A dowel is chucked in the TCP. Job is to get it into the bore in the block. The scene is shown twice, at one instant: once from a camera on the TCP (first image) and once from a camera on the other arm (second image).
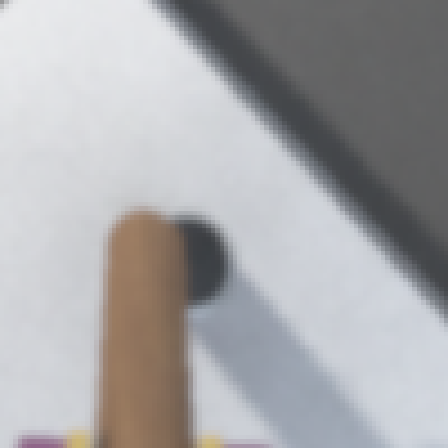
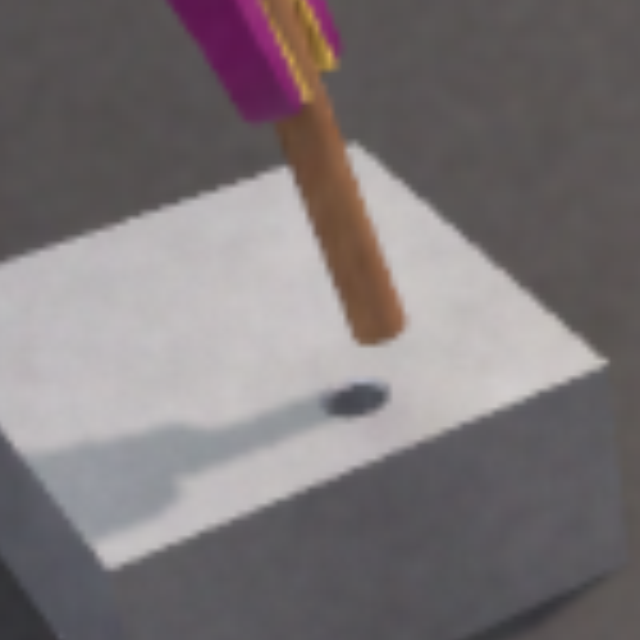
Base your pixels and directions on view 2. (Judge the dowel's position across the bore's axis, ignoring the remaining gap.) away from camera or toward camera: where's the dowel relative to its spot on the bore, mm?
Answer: away from camera, 3 mm

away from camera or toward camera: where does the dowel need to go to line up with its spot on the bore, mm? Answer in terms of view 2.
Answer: toward camera, 3 mm

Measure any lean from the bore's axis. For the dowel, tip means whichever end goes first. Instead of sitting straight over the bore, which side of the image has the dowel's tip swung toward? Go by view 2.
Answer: Right

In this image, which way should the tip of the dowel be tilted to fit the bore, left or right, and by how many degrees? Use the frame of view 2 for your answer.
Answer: Left, 9 degrees

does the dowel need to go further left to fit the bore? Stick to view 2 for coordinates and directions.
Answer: yes

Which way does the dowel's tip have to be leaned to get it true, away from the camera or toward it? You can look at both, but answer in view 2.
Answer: Away

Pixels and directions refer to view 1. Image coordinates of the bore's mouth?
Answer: (189, 264)

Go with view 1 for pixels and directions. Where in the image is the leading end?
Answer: (144, 250)

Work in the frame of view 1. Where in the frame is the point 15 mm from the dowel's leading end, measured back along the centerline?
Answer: (144, 337)

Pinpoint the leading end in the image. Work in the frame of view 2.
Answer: (380, 330)

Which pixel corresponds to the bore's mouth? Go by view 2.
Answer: (356, 397)

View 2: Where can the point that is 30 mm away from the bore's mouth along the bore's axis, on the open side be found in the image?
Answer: (320, 191)

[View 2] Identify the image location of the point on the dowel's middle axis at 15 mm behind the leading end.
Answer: (343, 228)

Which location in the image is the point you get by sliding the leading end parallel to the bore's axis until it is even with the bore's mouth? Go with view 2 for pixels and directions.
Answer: (388, 379)

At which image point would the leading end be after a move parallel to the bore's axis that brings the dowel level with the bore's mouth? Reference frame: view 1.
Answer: (144, 230)

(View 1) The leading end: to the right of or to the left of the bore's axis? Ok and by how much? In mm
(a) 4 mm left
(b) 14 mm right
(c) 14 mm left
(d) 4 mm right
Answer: a

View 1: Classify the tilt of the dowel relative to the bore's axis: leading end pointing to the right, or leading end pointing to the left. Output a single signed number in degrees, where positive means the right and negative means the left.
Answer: 0
